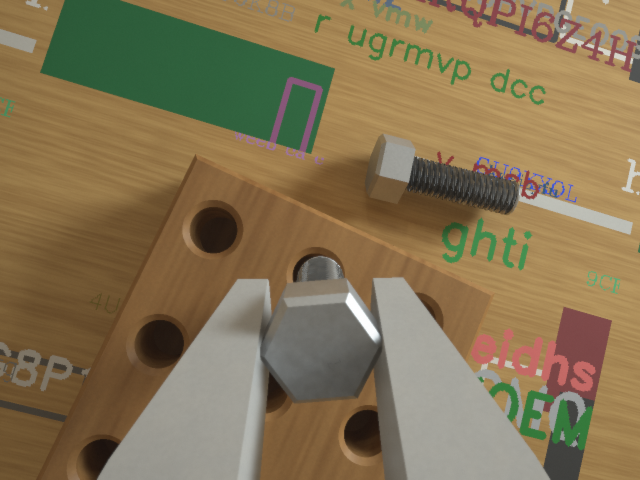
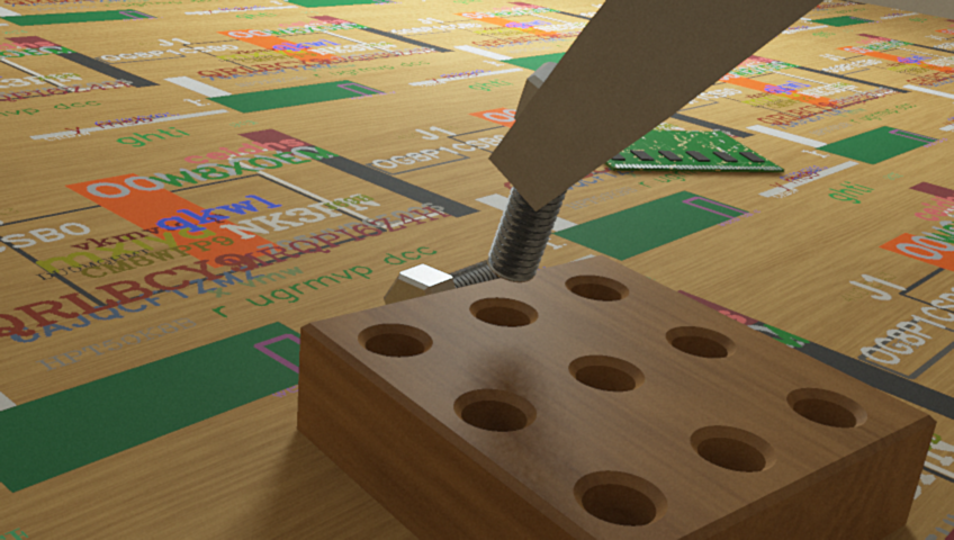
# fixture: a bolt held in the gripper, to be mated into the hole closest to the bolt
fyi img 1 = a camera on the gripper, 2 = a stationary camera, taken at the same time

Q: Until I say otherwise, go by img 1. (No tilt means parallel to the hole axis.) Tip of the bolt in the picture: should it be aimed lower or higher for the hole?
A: lower

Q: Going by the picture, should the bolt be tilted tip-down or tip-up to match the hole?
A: tip-down

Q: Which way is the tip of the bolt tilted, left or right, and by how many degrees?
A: Right, 6.3 degrees

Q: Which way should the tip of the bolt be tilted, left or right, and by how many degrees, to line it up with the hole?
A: Left, 6.3 degrees

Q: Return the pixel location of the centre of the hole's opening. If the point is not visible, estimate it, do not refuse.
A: (316, 276)

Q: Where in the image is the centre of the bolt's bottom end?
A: (320, 277)

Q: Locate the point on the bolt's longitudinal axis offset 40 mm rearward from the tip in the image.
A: (321, 333)

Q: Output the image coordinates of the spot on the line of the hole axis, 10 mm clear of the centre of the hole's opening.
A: (320, 276)

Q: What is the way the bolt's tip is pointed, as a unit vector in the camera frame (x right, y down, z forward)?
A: [0.00, -0.18, 0.98]

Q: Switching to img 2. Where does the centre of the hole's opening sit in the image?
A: (503, 311)

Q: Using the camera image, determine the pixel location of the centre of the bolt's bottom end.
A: (510, 268)

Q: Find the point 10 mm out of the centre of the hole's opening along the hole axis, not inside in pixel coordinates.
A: (508, 272)

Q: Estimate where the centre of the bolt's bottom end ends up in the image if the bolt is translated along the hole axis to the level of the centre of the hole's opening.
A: (505, 312)

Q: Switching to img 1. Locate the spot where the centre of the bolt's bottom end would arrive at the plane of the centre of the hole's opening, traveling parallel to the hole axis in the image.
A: (315, 277)

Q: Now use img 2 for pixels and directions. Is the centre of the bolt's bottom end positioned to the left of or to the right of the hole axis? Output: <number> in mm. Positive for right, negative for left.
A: 0

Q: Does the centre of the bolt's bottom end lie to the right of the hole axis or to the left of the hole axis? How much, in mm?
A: 0 mm
